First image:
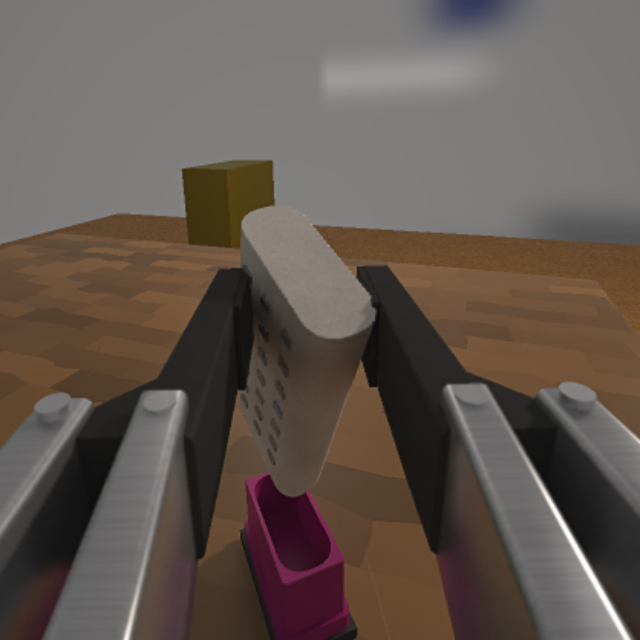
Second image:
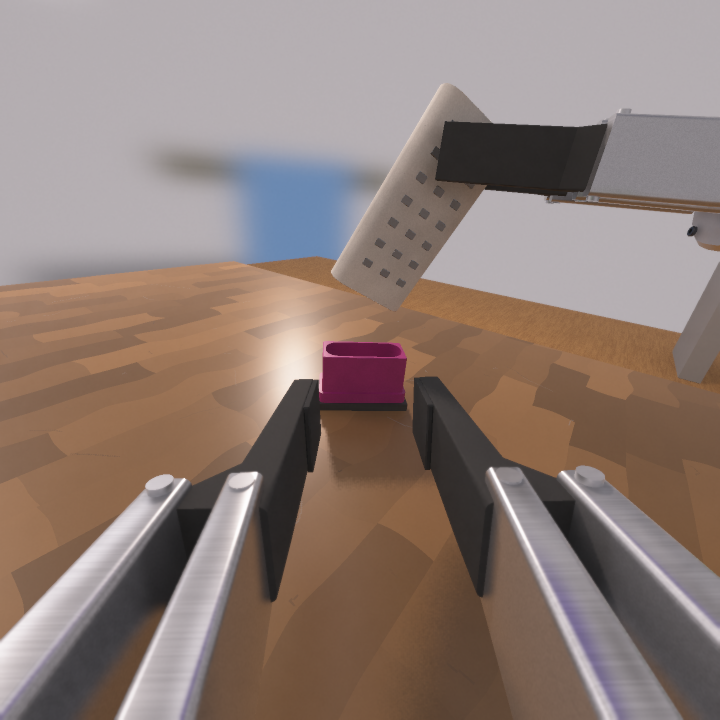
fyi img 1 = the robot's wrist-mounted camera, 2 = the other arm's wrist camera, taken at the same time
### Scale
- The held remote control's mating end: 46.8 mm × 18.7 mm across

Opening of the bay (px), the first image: (289, 515)
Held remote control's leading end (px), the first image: (277, 435)
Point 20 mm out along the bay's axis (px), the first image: (288, 476)
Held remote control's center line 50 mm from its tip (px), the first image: (287, 370)
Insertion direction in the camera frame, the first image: [0.03, 0.96, 0.26]
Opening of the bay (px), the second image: (363, 349)
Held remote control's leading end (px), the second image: (364, 291)
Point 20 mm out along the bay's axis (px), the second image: (365, 320)
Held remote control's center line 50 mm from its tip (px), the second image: (414, 215)
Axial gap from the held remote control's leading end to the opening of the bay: 39 mm
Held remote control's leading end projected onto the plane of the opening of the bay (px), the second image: (360, 351)
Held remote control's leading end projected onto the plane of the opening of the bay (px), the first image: (281, 513)
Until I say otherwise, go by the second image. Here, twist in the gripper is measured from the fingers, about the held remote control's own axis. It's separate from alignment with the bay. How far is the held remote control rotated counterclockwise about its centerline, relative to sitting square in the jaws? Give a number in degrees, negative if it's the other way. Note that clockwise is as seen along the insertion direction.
27
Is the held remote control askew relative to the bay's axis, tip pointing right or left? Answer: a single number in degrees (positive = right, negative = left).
-29
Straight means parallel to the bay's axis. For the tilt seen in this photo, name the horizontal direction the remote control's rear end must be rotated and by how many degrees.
Left, 29°
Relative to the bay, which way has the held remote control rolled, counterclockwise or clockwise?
Counterclockwise
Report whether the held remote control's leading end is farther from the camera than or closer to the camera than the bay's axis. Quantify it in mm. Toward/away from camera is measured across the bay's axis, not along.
Closer, 3 mm
